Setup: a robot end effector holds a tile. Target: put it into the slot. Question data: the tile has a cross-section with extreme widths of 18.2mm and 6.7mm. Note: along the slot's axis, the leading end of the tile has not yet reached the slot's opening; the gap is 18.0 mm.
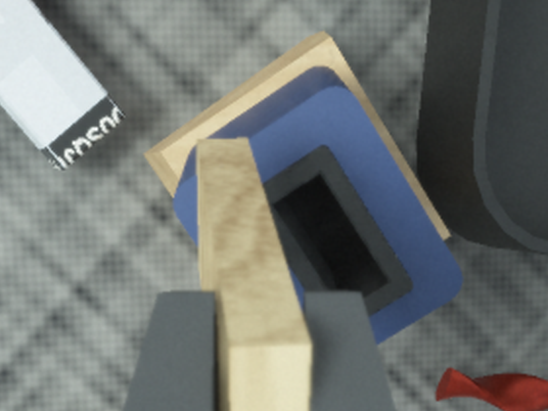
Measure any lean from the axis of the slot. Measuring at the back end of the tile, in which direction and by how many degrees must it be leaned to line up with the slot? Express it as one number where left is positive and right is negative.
+5°

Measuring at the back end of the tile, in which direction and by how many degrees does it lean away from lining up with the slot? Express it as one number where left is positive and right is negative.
-5°

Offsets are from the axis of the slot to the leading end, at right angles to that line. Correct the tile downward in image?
Yes

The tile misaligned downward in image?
No

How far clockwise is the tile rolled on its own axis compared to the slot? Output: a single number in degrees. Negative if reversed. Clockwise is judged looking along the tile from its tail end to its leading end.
+33

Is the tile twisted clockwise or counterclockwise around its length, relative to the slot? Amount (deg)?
Clockwise, 33 deg

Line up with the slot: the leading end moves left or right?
Right

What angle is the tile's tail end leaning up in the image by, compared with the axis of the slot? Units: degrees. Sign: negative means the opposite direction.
-7

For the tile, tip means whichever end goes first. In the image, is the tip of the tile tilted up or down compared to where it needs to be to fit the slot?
up

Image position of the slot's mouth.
[331, 244]

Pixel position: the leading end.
[222, 205]

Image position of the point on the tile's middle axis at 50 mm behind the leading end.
[255, 371]

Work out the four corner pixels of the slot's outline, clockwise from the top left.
[272, 205], [320, 173], [389, 283], [342, 312]

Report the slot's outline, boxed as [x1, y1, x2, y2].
[272, 173, 389, 312]

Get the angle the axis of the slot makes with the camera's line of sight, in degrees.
13 deg

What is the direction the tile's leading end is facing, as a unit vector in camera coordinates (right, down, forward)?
[-0.09, -0.47, 0.88]

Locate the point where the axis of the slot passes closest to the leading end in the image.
[340, 274]

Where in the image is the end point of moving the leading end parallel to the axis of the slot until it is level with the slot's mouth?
[225, 182]
